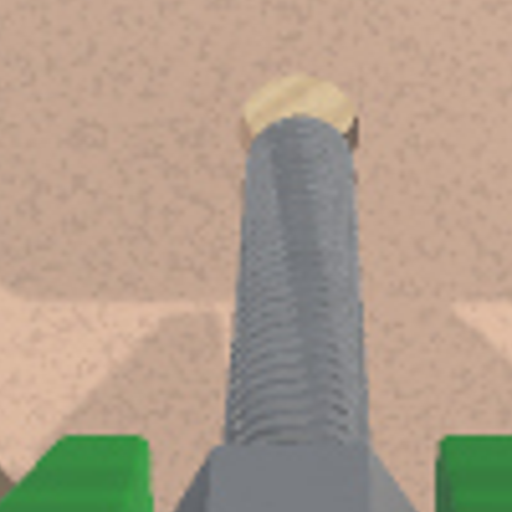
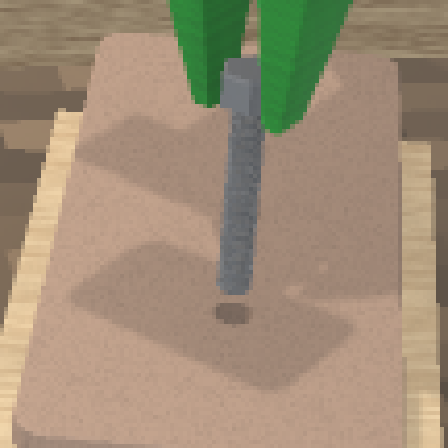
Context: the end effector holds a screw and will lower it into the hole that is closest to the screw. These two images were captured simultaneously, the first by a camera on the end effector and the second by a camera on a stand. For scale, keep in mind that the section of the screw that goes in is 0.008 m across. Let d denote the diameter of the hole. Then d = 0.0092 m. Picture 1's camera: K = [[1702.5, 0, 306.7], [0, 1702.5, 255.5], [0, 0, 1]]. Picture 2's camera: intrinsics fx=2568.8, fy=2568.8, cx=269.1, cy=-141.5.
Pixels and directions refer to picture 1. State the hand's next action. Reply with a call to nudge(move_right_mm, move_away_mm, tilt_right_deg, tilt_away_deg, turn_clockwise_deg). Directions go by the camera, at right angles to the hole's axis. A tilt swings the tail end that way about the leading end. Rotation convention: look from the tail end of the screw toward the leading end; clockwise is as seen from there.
nudge(-0.1, 0.5, 0, 0, 0)
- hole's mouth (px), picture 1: (298, 131)
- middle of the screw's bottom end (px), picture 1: (300, 163)
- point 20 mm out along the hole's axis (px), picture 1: (297, 251)
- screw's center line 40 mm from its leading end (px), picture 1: (296, 480)
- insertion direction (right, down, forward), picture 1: [0.00, -0.46, 0.89]
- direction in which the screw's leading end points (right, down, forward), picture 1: [0.00, -0.45, 0.89]
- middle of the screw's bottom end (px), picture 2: (233, 286)
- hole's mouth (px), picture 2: (233, 313)
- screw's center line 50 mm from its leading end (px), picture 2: (251, 85)
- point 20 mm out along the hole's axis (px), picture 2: (240, 235)
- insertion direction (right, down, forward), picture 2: [-0.08, 0.92, 0.38]
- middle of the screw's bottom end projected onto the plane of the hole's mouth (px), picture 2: (231, 313)
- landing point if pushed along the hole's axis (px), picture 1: (300, 125)
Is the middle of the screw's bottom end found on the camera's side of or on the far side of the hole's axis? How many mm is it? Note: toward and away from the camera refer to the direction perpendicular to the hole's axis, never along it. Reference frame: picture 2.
0 mm
